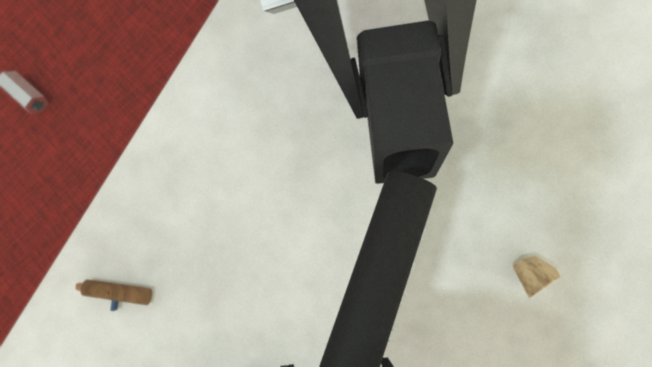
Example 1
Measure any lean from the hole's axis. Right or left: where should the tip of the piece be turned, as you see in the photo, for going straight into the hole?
left

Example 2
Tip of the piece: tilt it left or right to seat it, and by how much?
Left by 25°

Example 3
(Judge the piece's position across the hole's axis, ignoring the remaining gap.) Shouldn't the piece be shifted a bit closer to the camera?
Yes

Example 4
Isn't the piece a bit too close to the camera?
No

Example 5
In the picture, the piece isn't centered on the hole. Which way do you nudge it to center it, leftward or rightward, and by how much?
Rightward, 1.2 mm
